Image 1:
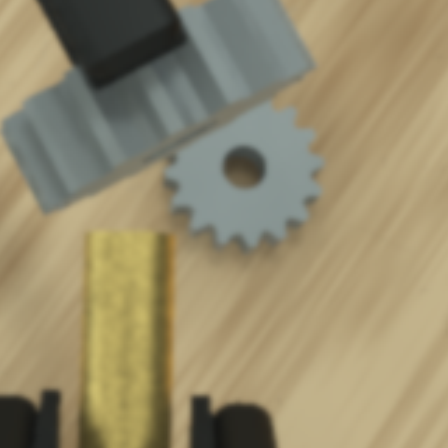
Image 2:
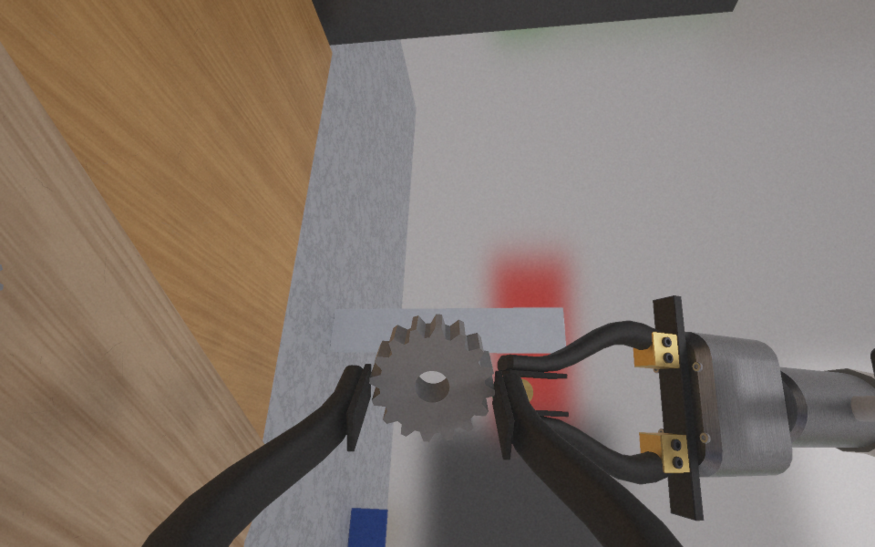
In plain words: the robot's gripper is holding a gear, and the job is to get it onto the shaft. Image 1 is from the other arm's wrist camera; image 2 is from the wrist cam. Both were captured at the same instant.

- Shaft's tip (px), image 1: [130, 234]
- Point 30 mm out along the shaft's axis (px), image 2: [530, 390]
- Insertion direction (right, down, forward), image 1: [-0.03, 0.98, -0.19]
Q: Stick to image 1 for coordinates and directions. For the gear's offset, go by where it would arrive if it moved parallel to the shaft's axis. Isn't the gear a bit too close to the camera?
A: No
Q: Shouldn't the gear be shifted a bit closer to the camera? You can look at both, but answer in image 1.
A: Yes
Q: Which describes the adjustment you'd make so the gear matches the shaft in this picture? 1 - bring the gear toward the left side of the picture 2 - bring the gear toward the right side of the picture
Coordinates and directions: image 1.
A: 1
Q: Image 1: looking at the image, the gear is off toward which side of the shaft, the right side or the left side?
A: the right side
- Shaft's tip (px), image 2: [520, 391]
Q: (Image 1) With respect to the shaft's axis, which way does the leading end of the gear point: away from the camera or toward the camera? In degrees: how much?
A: Away, 4°
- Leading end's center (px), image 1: [180, 141]
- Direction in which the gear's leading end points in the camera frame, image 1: [0.47, 0.87, -0.13]
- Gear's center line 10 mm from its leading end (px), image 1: [145, 78]
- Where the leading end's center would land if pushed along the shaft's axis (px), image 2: [435, 371]
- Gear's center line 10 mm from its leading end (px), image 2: [432, 382]
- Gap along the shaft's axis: 16 mm
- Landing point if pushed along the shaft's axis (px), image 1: [178, 257]
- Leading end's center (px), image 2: [433, 368]
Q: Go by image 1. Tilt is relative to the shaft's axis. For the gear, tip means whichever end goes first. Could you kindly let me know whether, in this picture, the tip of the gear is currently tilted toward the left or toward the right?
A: The tip is tilted toward the right.
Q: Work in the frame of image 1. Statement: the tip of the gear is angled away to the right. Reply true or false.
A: true
